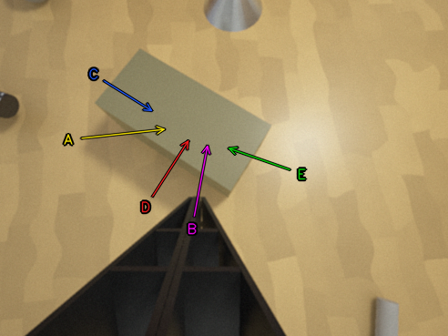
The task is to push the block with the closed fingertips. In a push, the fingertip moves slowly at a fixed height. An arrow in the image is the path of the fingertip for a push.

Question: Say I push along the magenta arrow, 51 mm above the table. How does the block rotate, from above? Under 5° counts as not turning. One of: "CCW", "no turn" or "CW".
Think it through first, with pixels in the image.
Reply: The push goes from (194, 216) to (207, 146).
In the image, it goes mostly up.
The center of mass is at (187, 128). Projected to the push's height, it's at (184, 122).
The push's line passes right of the center of mass.
Pushing up, right of the center of mass, turns it counterclockwise.
Answer: CCW
